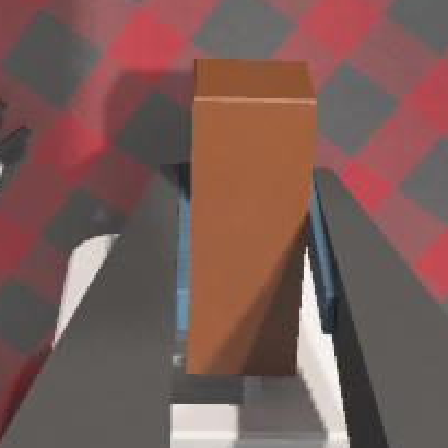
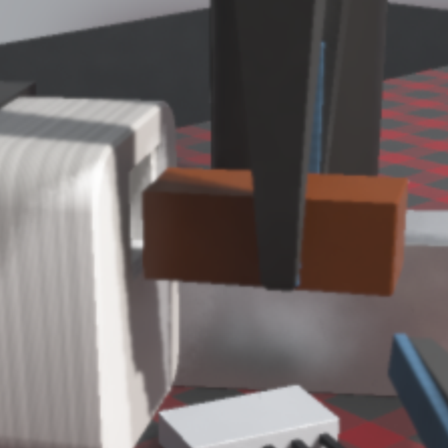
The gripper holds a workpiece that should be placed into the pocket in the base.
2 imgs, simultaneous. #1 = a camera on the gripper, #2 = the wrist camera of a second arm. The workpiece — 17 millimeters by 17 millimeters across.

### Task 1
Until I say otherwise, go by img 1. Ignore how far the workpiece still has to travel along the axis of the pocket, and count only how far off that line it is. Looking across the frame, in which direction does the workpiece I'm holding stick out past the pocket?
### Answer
To the right.
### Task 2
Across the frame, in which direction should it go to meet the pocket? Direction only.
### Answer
left
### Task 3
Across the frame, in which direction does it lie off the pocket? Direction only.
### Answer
right
